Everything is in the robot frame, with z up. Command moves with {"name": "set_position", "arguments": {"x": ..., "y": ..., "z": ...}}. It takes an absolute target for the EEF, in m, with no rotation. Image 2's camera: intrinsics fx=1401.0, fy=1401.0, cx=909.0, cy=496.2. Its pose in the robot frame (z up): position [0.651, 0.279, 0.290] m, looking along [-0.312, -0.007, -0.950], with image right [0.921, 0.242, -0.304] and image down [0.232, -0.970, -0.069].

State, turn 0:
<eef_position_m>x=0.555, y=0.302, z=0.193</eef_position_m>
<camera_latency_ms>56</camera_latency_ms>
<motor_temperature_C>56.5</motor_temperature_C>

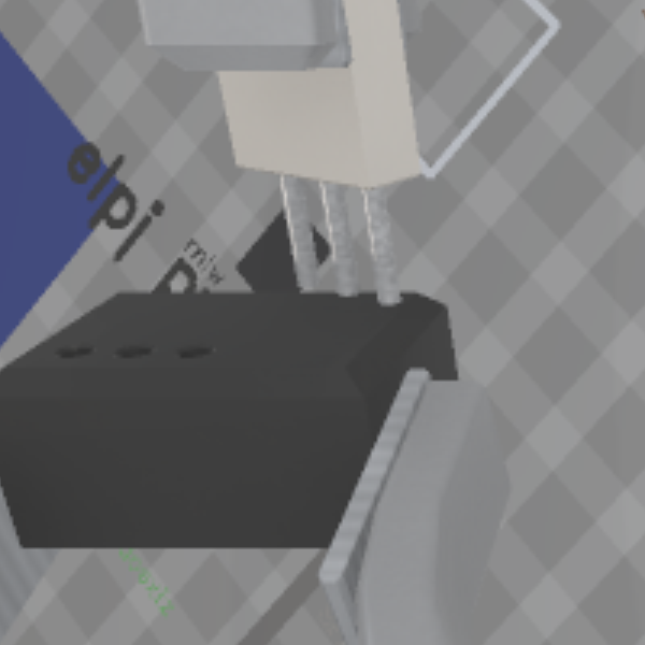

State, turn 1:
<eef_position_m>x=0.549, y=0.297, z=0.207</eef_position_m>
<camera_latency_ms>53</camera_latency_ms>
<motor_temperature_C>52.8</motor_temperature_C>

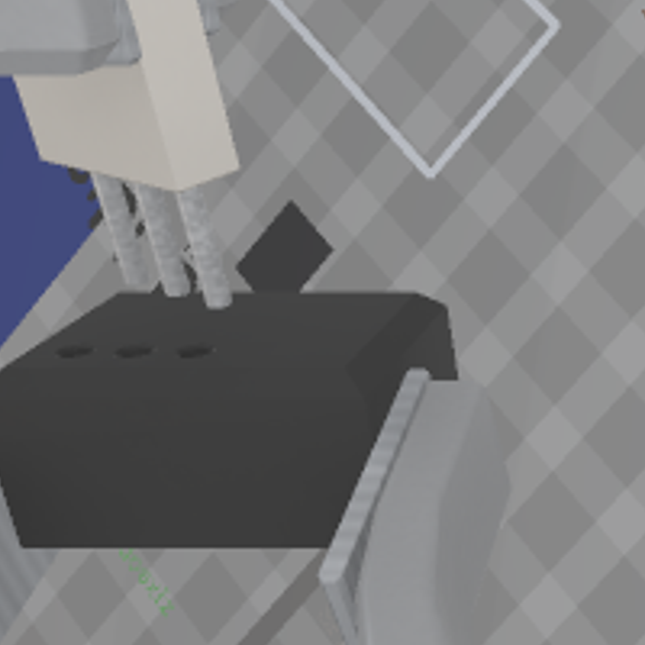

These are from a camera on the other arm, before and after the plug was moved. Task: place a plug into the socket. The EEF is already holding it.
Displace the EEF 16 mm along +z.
{"name": "set_position", "arguments": {"x": 0.549, "y": 0.297, "z": 0.223}}
